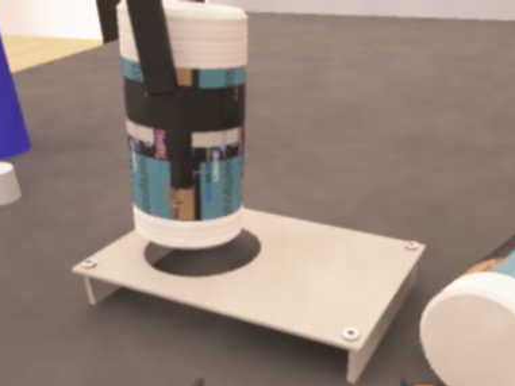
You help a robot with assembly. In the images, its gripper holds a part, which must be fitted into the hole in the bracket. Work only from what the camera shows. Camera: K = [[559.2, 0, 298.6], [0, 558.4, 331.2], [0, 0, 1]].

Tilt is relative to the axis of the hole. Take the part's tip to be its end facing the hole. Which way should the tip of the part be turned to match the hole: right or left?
Right
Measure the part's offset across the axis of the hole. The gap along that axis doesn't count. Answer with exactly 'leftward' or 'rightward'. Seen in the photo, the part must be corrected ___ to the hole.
rightward
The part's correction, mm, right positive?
5 mm
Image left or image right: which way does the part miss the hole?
Image left
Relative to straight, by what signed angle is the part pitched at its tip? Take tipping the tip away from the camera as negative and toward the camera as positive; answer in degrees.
+1.7°
